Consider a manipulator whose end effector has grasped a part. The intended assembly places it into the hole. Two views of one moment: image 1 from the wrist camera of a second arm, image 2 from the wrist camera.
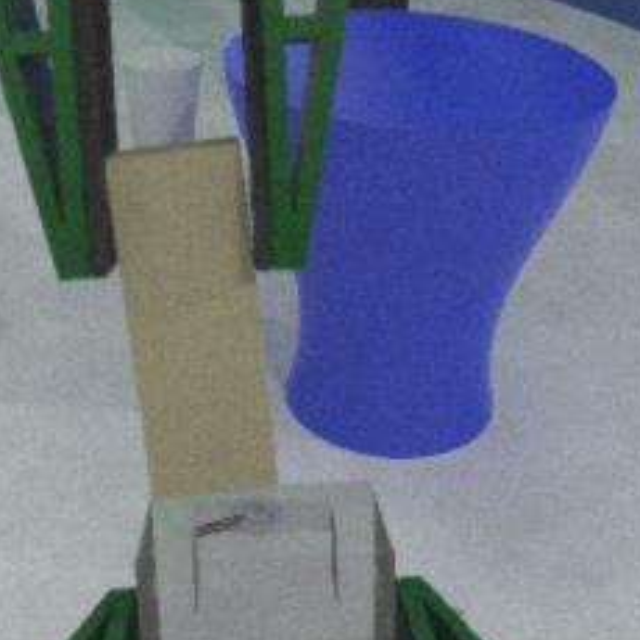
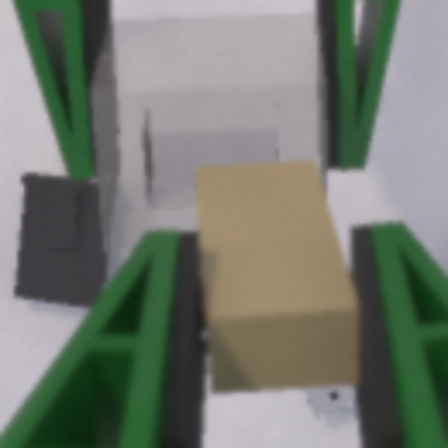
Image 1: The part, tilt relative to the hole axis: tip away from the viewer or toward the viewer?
away
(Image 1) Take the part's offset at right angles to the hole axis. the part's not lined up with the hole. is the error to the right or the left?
to the left
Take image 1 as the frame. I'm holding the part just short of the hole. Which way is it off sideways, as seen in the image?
Left.
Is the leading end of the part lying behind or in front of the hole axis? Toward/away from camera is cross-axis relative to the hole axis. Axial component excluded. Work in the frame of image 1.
behind
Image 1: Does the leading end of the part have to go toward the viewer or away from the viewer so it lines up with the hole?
toward
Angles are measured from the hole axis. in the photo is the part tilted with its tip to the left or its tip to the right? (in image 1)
right
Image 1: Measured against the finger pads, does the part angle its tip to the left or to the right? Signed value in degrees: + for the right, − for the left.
+4
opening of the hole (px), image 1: (263, 516)
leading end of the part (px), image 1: (216, 479)
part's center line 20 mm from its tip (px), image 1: (192, 296)
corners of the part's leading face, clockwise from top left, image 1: (157, 471), (276, 459), (278, 486), (152, 499)
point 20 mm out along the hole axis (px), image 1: (255, 330)
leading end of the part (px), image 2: (256, 195)
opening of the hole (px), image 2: (211, 171)
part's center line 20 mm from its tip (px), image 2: (270, 276)
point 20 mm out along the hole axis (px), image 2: (206, 257)
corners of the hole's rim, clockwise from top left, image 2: (142, 134), (277, 130), (280, 207), (147, 211)
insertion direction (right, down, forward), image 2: [0.02, -0.25, 0.97]
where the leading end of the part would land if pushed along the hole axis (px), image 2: (255, 180)
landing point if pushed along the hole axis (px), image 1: (218, 513)
